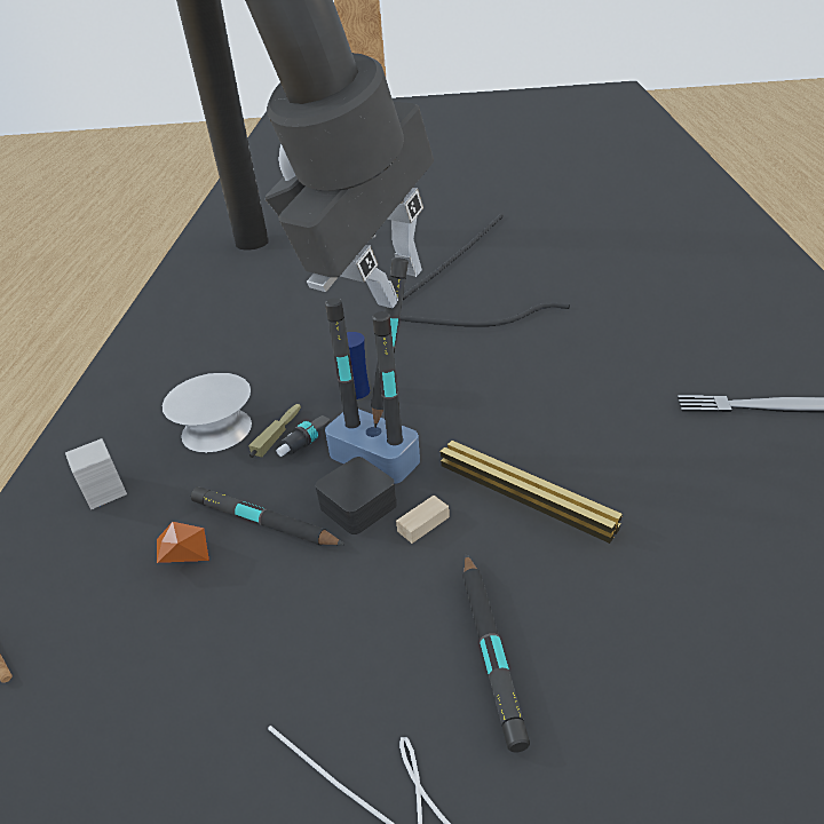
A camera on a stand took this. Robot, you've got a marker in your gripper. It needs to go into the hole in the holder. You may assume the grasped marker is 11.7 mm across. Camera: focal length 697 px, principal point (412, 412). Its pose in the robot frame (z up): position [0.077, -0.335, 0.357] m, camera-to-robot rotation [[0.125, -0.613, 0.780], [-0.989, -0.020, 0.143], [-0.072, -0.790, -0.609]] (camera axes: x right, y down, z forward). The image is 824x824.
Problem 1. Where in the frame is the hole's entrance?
(373, 431)

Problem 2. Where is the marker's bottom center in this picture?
(375, 427)

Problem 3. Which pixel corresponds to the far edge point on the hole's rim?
(372, 426)

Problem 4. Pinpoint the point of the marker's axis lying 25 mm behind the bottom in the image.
(379, 397)

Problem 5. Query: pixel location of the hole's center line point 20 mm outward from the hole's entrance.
(370, 410)

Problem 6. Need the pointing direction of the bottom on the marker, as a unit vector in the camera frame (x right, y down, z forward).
[-0.16, 0.92, 0.35]

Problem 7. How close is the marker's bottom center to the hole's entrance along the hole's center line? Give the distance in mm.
0.3 mm

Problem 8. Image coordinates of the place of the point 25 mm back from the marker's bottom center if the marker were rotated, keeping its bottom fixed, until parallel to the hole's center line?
(371, 401)

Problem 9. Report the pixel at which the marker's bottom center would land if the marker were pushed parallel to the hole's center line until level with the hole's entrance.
(375, 427)

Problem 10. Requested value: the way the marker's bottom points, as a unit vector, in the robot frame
[-0.31, 0.19, -0.93]

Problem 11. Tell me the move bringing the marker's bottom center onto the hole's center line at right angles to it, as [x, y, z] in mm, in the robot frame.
[-4.5, 0.5, 0.0]

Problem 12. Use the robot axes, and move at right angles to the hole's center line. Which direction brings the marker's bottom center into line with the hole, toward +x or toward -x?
-x

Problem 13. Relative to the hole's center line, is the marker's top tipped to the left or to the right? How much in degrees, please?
15 deg right

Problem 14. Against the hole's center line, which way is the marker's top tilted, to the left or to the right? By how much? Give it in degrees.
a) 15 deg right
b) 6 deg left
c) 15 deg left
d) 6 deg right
a

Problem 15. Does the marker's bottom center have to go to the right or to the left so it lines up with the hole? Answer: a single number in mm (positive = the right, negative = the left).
-1.6

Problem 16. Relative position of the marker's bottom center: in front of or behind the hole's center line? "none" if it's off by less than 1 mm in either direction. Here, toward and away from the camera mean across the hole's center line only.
Behind

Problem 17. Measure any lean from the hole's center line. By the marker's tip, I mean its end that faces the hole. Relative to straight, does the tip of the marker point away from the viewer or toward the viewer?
toward
